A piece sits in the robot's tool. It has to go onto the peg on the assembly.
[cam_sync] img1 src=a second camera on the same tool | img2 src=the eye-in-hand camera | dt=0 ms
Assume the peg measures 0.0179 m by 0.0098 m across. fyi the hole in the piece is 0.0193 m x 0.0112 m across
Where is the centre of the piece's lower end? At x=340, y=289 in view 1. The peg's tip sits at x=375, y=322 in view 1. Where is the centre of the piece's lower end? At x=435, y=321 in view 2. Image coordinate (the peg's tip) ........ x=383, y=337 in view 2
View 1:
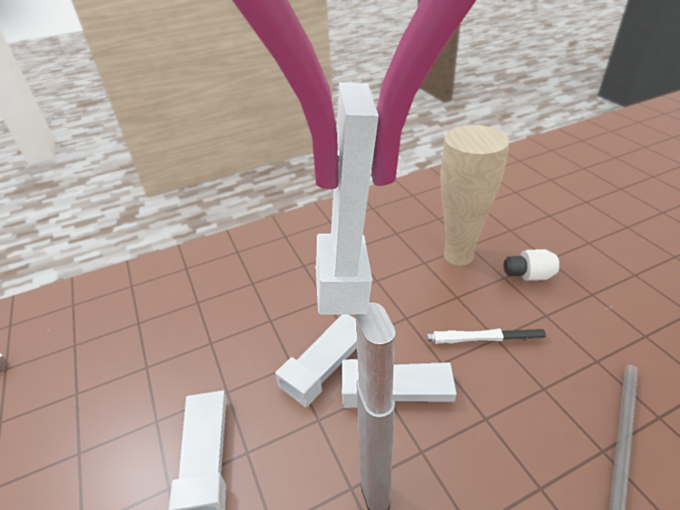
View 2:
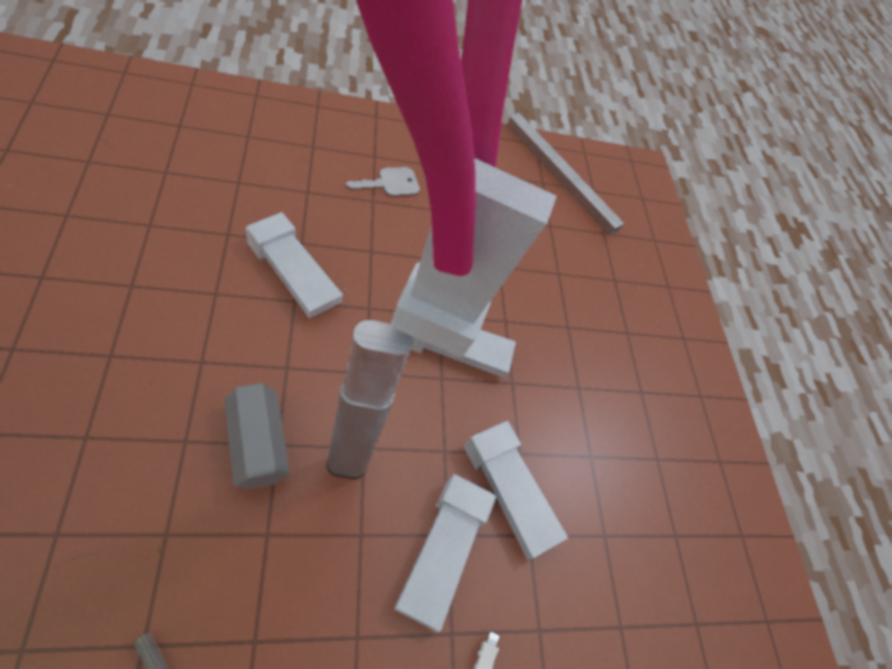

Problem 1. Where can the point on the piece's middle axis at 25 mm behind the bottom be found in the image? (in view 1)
x=345, y=228

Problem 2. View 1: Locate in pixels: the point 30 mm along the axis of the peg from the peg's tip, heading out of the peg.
x=374, y=251

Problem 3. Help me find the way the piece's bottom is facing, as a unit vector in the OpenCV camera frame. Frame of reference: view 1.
[-0.07, 0.78, 0.63]

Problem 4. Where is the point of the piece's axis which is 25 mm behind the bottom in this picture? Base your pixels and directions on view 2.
x=455, y=282

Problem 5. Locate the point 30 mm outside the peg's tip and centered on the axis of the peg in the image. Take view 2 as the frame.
x=400, y=279

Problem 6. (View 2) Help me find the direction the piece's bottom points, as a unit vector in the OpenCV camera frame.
[-0.22, 0.39, 0.90]

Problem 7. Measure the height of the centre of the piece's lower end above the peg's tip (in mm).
4.0 mm

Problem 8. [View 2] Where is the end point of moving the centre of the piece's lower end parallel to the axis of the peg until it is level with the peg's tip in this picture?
x=432, y=327

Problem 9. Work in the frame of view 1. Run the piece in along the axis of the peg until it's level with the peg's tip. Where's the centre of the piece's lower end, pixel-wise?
x=340, y=297

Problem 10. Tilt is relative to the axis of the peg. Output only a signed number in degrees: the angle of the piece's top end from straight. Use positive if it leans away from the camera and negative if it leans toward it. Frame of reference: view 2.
-7

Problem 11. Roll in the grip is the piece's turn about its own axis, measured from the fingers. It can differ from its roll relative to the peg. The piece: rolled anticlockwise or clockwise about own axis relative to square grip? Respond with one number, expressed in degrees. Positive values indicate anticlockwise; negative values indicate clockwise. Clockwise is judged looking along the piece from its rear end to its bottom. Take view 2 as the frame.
0

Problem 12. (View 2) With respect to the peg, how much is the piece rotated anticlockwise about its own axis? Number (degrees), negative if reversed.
-13

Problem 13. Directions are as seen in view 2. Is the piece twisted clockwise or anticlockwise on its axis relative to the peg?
clockwise

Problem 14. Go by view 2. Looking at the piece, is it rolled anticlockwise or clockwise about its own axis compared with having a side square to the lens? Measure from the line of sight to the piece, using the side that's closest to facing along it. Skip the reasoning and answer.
anticlockwise

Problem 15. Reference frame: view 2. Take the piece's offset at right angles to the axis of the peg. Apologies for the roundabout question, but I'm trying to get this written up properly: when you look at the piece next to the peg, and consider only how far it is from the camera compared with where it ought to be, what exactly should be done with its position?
Move it closer to the camera

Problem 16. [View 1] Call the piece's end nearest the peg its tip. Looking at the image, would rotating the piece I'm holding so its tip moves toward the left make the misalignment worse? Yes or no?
Yes

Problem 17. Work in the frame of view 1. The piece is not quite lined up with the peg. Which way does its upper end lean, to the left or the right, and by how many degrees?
To the right, 7°

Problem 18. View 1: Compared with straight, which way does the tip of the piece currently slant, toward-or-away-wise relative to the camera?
Toward the camera
